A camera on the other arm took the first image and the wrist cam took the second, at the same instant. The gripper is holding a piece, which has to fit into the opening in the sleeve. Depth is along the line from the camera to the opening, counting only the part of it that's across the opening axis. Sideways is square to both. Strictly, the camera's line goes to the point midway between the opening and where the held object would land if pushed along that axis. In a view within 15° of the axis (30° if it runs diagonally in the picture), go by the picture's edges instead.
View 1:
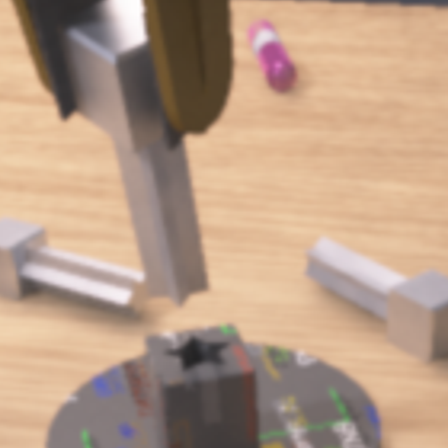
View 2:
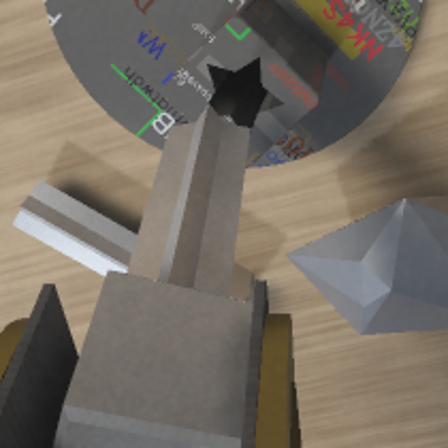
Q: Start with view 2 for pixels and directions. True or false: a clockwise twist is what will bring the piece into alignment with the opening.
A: True
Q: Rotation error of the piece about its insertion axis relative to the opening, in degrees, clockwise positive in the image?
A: -25
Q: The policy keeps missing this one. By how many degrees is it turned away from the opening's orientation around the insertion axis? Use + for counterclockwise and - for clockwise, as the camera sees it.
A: 25°
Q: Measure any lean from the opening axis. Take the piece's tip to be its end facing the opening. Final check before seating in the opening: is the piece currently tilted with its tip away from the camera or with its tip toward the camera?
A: It is tilted with its tip 9° toward the camera.
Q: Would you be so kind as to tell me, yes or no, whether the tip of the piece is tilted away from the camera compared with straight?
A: No
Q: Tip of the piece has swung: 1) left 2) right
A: 1
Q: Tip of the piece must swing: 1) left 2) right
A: 2
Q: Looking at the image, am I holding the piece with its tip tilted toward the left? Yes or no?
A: Yes
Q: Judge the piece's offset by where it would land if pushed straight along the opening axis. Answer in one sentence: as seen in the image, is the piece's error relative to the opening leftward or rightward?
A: Its error is leftward.
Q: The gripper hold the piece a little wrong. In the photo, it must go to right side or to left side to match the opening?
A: Right side
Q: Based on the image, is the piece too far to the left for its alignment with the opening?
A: Yes
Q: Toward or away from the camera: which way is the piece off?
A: Away from the camera
